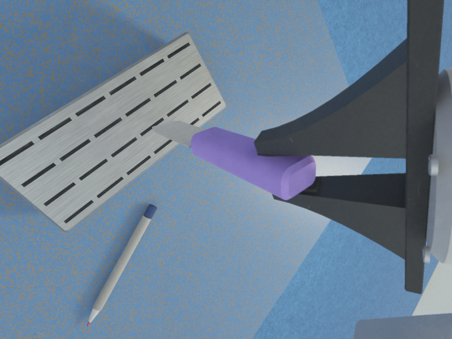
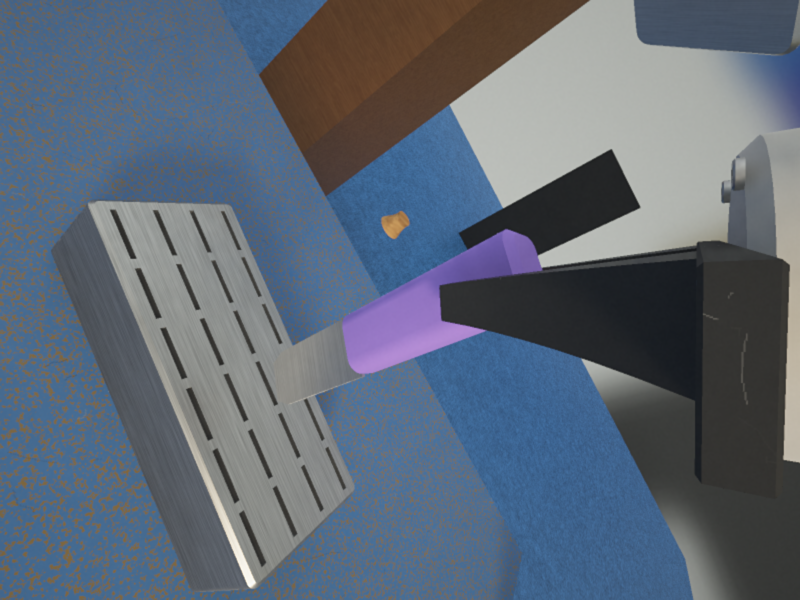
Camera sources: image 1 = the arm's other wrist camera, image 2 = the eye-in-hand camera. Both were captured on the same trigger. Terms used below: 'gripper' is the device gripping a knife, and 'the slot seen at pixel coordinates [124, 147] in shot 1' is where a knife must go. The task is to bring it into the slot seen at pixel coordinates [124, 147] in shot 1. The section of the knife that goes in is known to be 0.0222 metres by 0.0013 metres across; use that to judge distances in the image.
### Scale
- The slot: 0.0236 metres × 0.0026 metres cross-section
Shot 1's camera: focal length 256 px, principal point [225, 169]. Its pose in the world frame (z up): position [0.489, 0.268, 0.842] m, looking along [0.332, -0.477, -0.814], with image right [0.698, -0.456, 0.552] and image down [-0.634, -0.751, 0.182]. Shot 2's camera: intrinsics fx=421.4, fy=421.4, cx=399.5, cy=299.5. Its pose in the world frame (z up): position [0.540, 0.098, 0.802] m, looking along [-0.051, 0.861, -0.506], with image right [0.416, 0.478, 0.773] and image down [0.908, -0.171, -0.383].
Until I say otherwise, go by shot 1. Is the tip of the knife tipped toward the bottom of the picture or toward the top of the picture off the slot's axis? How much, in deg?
6° up
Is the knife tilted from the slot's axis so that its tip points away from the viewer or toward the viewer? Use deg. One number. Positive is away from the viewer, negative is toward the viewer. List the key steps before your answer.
If it were straight, the knife would be seen about 20° from end-on
It's seen about 27° from end-on
Its back end leans 27 - 20 = 7° away from the viewer, so its tip points toward the viewer
Answer: -7
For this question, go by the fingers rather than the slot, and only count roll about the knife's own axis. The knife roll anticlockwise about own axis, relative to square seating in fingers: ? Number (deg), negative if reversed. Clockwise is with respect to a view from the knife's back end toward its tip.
-14
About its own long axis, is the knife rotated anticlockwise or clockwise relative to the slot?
clockwise
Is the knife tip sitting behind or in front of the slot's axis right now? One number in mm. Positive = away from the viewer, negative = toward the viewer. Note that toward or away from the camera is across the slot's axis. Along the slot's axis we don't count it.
16.3
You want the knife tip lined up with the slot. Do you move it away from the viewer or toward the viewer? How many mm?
16.3 mm toward
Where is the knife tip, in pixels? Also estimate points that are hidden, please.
[162, 124]
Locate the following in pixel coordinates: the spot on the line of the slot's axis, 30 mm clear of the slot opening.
[134, 151]
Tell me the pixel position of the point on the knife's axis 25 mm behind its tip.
[178, 130]
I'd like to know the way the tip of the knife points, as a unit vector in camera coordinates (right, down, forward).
[-0.62, -0.30, 0.73]
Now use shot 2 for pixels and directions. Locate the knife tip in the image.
[276, 381]
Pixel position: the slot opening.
[212, 341]
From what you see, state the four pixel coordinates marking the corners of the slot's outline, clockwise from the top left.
[199, 319], [204, 317], [224, 364], [219, 365]
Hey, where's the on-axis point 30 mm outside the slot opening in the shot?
[250, 318]
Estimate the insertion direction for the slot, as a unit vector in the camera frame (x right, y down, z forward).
[-0.77, 0.38, 0.51]
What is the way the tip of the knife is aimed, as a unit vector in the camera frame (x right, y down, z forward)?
[-0.69, 0.35, 0.64]
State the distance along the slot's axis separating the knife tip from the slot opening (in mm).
25.4
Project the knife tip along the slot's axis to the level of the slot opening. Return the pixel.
[242, 397]
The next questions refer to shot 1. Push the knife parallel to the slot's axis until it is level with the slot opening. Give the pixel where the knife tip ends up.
[151, 123]
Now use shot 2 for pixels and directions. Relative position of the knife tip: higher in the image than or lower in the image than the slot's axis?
lower
